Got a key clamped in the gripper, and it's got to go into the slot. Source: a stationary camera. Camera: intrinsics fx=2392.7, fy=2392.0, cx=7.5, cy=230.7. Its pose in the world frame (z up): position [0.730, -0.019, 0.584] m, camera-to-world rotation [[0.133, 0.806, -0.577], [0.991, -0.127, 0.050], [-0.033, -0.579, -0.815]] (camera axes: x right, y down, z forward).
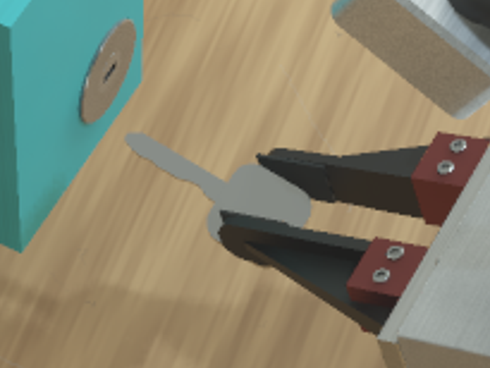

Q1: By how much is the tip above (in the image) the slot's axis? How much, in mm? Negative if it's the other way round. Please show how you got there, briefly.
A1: Tip at [125, 137], slot at [109, 72]
Gap along the axis ≈ 10.6 mm
Pushed straight in, it lands at [91, 122]
Its miss has a component of 53.0 px down in the image
Scale that way ≈ 3.68 px/mm
Offset = 53.0 / 3.68 = 14.4 mm
Answer: -14.4
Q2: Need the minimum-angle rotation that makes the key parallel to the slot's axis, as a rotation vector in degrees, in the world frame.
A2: [8, -6, 2]
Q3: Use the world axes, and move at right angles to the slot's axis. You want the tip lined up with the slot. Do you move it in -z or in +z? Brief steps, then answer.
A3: Move down in the image ≈ -14.4 mm, along [0.65, -0.50, -0.57]
Move away from the camera ≈ -3.0 mm, along [-0.45, 0.35, -0.82]
z: -14.4 × -0.57 + -3.0 × -0.82 = 10.7 mm
Answer: +z
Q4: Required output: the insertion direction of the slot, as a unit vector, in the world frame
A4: [-0.61, -0.79, 0.00]
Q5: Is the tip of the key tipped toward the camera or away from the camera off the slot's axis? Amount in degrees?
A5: toward, 7 degrees
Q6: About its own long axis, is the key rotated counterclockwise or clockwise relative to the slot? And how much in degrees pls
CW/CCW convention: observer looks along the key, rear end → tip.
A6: Unclear from this view: probably between 17 degrees counterclockwise and 66 degrees counterclockwise. A closer look or another angle would help.
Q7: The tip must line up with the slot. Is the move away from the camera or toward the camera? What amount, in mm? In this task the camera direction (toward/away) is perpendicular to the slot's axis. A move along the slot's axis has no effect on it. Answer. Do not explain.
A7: toward, 3.0 mm
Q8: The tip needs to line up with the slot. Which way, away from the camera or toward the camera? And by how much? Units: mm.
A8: toward, 3.0 mm
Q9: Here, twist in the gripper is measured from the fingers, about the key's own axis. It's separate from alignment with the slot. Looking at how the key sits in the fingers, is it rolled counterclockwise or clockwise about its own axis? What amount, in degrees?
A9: Can't tell exactly from this view: somewhere between 7 degrees clockwise and 41 degrees counterclockwise. I'd look again from closer, or from another side.
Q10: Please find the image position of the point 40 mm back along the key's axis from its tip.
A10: [252, 212]
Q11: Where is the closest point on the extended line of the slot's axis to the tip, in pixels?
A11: [144, 87]
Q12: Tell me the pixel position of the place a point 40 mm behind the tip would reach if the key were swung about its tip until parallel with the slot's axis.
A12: [257, 194]
